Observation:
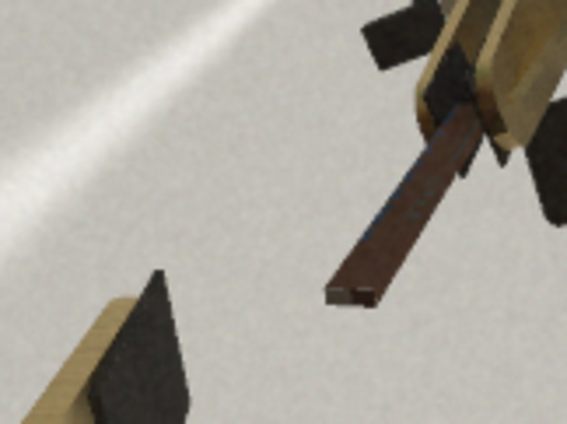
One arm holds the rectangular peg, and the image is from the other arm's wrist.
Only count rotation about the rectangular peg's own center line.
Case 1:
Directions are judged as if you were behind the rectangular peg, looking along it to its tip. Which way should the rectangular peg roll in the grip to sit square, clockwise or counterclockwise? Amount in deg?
Clockwise, 19°
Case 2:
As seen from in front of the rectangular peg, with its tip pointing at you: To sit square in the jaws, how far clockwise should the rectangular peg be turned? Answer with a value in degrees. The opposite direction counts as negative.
-19
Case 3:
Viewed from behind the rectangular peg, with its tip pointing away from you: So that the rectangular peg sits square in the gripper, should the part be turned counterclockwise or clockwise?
Clockwise
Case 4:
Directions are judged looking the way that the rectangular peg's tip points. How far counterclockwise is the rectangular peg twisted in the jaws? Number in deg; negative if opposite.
19
